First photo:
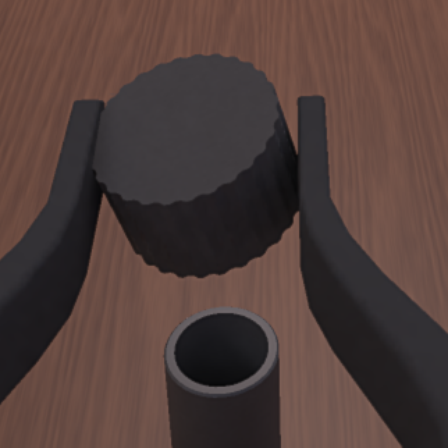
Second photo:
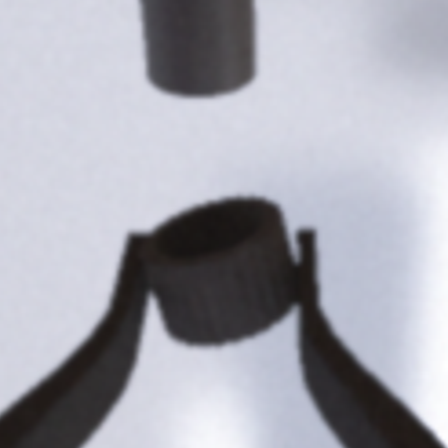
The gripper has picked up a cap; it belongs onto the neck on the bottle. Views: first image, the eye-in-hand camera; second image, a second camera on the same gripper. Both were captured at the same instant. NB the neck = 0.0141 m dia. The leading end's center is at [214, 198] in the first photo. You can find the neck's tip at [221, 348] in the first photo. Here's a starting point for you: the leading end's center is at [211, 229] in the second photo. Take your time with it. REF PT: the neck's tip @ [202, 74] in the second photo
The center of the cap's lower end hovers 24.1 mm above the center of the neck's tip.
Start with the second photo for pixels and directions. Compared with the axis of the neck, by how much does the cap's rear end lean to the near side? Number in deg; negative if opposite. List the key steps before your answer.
Leading end at [211, 229]
10 mm back along its center line: [228, 289]
If it were straight, that would be at [214, 284]
The difference has a component of 8.8 px to the near side
At about 4.47 px/mm, that's 8.8 / 4.47 = 2.0 mm
Its rear end leans asin(2.0 / 10) = 12° that way, so its leading end points to the far side
Answer: 12
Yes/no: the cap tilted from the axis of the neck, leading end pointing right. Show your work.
Leading end at [211, 229]
10 mm back along its center line: [228, 289]
If it were straight, that would be at [214, 284]
The difference has a component of 13.6 px right
At about 6.94 px/mm, that's 13.6 / 6.94 = 2.0 mm
Its rear end leans asin(2.0 / 10) = 12° that way, so its leading end points left
Answer: no
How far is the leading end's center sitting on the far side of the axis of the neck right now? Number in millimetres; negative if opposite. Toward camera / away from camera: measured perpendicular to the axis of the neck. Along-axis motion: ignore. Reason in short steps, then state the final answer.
The second photo: leading end at [211, 229], neck at [202, 74]
The first photo: leading end at [214, 198], neck at [221, 348]
Let g be the gap along the axis, d the offset away from the second photo's camera, and s the offset to the right in the second photo
s ≈ -0.1 mm
In the second photo it looks 21.8 mm out along the axis: 0.9 g - 0.44 d = 21.8
In the first photo it looks 16.0 mm out along the axis: 0.67 g + 0.73 d + 0.14 s = 16.0
Solving: g = 24.1 mm, d = -0.2 mm
Answer: -0.2
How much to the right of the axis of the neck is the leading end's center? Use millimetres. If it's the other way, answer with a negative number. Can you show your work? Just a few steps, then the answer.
Leading end at [211, 229], neck at [202, 74]
Gap along the axis ≈ 24.1 mm
Pushed straight on, it lands at [201, 75]
Its miss has a component of 1.1 px left
Scale that way ≈ 7.91 px/mm
Offset = 1.1 / 7.91 = 0.1 mm
Answer: -0.1
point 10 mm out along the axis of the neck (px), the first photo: [218, 288]
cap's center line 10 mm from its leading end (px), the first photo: [189, 140]
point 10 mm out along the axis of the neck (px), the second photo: [206, 141]
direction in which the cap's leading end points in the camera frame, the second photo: [-0.21, -0.92, -0.32]
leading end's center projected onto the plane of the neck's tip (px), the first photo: [222, 350]
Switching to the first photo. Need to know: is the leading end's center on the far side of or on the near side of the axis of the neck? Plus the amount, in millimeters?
0.3 mm to the near side
